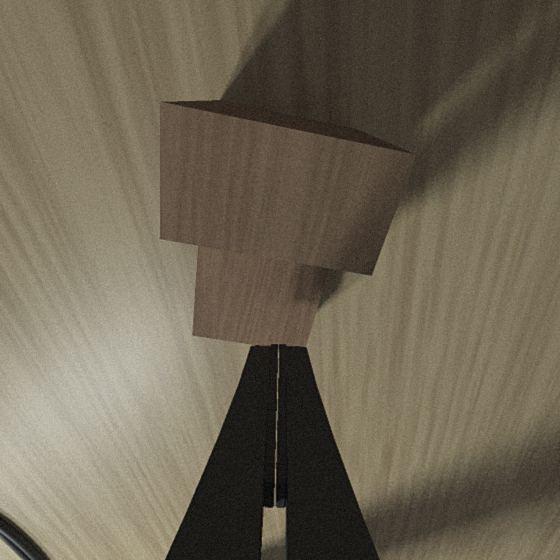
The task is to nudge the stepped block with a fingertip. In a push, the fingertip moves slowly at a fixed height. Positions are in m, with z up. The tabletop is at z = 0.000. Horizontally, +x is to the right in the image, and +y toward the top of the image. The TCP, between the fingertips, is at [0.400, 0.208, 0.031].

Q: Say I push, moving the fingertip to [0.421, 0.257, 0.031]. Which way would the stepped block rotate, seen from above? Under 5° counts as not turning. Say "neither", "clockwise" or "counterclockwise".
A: counterclockwise

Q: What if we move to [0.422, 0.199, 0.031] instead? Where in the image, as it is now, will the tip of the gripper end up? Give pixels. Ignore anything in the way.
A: [344, 377]

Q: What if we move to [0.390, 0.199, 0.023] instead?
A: [249, 357]
